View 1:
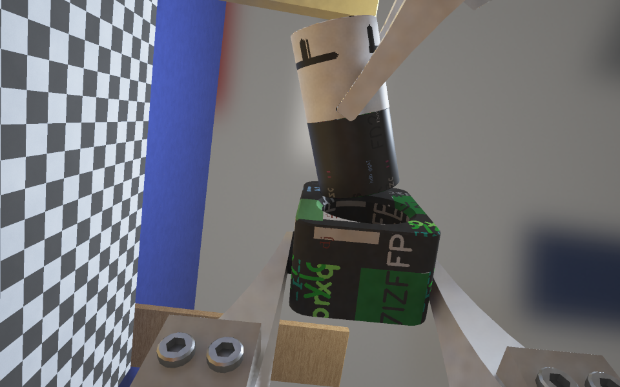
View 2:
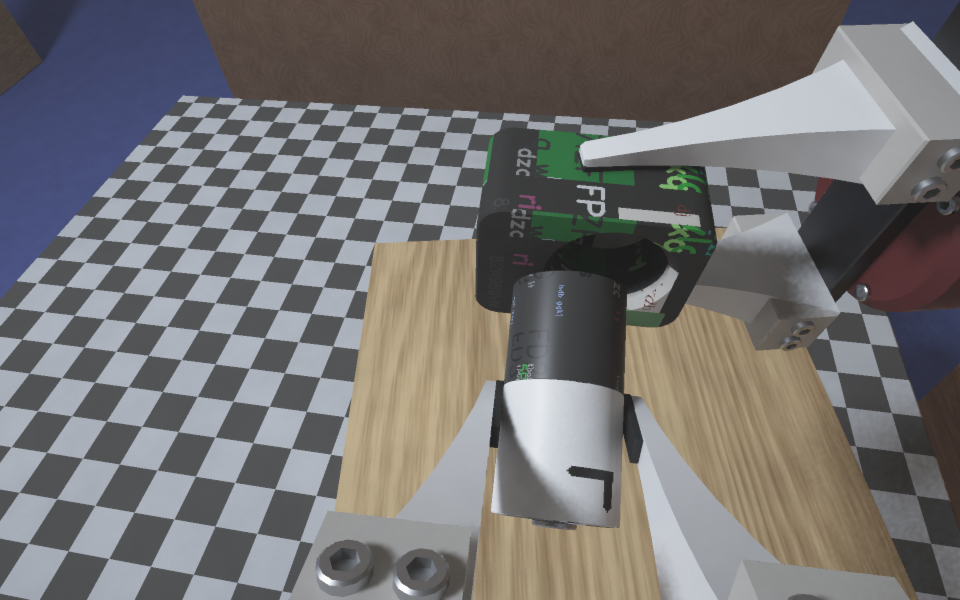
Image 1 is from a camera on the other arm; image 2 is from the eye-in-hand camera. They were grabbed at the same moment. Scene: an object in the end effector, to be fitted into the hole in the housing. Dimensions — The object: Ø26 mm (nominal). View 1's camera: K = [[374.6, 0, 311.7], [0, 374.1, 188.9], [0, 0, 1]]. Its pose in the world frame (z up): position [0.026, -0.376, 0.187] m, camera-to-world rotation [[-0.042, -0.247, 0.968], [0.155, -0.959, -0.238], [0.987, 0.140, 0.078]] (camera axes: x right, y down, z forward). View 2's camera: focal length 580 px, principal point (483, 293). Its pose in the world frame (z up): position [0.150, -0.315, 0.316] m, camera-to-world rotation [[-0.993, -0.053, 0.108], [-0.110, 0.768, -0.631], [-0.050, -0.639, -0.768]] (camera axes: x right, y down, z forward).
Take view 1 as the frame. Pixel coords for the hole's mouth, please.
(365, 207)
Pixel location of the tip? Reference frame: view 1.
(359, 187)
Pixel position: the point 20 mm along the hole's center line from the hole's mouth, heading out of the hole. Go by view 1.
(373, 142)
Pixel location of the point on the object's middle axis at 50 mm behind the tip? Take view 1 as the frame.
(332, 27)
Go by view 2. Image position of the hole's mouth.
(609, 276)
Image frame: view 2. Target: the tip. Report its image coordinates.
(569, 290)
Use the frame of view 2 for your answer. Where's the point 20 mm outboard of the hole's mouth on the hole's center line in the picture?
(610, 350)
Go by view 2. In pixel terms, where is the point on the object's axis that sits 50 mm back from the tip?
(554, 520)
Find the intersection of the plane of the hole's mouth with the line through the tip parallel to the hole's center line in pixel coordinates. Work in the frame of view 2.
(569, 276)
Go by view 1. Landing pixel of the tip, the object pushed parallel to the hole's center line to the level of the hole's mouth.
(358, 199)
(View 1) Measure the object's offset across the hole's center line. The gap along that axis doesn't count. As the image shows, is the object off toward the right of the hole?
No
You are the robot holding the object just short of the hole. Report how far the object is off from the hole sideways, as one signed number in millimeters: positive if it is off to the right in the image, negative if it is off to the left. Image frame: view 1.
-2.7 mm
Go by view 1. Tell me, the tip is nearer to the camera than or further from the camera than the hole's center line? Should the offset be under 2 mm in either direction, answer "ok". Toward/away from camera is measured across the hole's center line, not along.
further
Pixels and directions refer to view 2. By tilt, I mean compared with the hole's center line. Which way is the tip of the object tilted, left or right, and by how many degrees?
Right, 3 degrees
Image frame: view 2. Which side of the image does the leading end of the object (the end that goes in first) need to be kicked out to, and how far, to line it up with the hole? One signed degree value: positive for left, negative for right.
3°
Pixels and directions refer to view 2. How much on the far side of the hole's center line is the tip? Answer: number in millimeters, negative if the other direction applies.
0.1
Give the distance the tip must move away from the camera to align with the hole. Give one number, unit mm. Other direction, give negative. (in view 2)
-0.1
